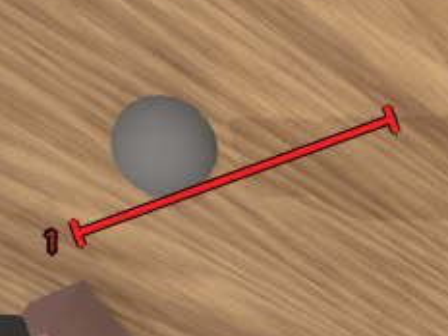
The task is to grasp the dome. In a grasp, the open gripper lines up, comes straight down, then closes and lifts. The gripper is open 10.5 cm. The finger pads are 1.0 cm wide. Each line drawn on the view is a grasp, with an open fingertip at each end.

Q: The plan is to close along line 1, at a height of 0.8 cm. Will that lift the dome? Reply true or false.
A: false
